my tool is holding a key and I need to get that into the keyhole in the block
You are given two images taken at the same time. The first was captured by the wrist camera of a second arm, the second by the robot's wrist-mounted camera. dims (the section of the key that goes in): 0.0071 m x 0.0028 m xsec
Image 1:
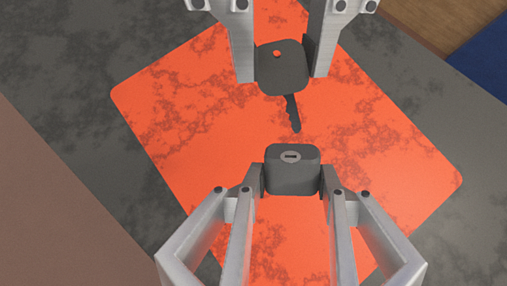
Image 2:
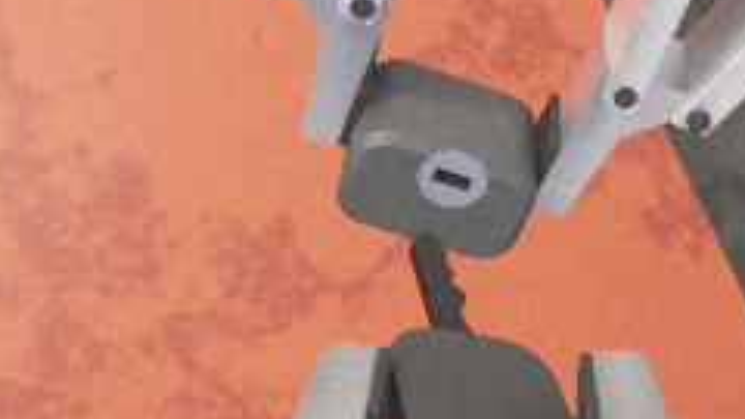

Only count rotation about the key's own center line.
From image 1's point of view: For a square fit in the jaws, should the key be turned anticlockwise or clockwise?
Anticlockwise
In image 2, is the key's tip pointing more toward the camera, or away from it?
Away
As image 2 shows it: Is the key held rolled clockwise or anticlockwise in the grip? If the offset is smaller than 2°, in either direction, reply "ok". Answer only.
Clockwise
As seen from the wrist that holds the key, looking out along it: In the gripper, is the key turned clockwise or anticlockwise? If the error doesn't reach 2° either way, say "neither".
Clockwise
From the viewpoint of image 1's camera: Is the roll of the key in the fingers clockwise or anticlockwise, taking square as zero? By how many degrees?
21° clockwise
